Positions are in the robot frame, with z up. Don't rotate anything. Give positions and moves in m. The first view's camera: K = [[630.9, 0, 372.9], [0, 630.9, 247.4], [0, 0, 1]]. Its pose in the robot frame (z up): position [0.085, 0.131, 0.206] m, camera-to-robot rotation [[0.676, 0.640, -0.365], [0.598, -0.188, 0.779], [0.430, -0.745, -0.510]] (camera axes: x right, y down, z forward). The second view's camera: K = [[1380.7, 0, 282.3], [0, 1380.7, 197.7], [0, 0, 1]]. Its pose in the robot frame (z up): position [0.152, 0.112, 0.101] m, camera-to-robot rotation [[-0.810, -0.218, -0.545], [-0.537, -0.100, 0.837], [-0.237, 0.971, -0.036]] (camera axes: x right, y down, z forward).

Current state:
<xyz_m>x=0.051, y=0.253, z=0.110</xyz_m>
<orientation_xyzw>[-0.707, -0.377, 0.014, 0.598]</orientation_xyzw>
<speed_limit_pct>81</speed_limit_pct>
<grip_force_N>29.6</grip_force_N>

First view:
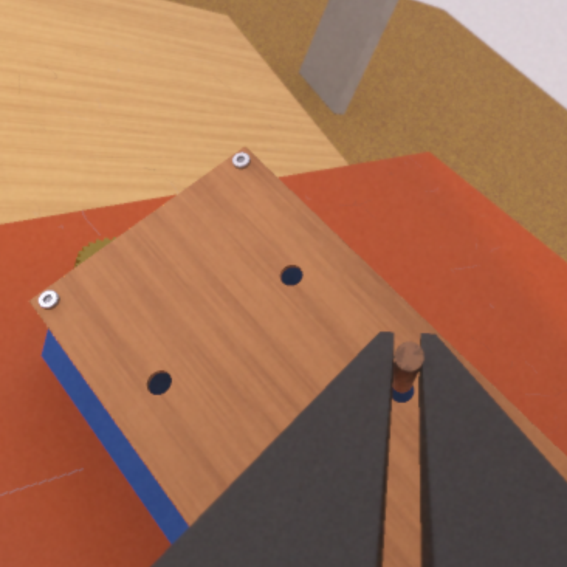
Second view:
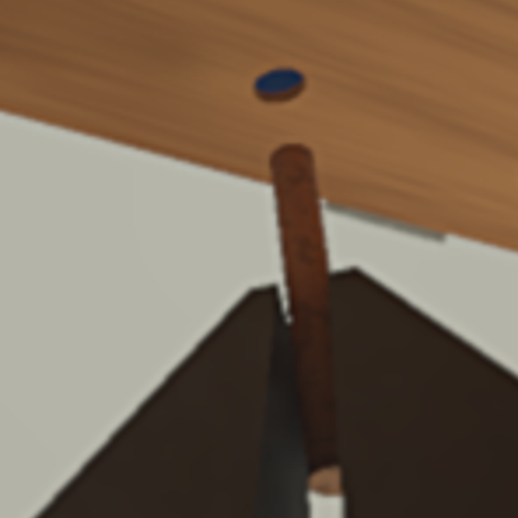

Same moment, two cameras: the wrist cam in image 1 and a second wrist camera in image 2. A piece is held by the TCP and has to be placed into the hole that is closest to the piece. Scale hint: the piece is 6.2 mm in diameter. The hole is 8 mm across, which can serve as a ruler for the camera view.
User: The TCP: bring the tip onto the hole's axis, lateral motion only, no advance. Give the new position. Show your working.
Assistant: Now at x=0.051, y=0.253, z=0.110
Move by x=-0.001, y=0.001, z=0.000
x: 0.051 - 0.001 = 0.050
y: 0.253 + 0.001 = 0.254
z: 0.110 + 0.000 = 0.110
=> x=0.050, y=0.254, z=0.110

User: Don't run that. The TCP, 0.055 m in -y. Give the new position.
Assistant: x=0.051, y=0.198, z=0.110
